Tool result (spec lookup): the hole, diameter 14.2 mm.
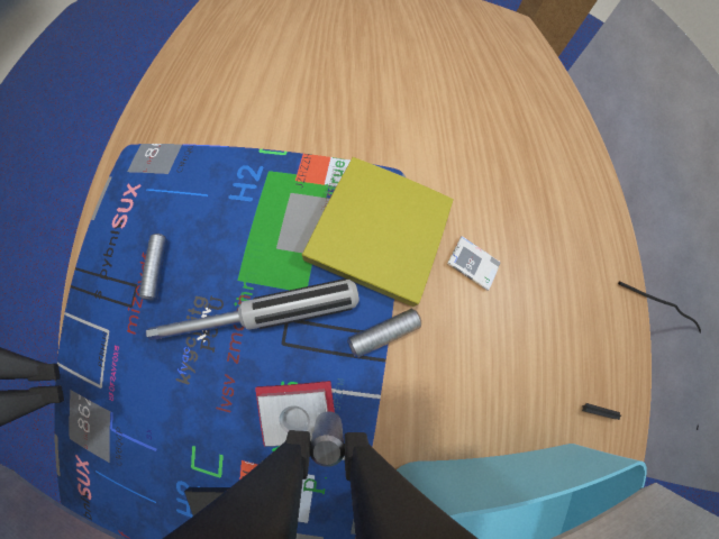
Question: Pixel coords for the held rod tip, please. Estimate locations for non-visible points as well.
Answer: (328, 422)
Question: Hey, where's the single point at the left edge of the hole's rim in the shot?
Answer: (281, 419)
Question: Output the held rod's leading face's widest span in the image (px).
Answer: 20
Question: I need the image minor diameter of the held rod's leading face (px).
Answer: 18
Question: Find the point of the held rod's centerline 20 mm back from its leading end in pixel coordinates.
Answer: (327, 433)
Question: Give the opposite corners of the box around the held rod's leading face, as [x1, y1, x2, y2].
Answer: [318, 413, 338, 431]
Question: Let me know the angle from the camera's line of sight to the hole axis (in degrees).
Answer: 15.2
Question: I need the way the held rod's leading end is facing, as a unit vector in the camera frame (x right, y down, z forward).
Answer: [-0.08, 0.23, 0.97]
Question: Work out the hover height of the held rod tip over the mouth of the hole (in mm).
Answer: 9.4
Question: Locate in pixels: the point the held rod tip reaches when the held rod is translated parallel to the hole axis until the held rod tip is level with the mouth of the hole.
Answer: (328, 418)
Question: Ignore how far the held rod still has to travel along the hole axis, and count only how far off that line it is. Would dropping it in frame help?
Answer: Yes
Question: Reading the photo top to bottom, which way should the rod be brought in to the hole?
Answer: Toward the bottom
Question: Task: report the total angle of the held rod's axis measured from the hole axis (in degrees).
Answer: 1.2
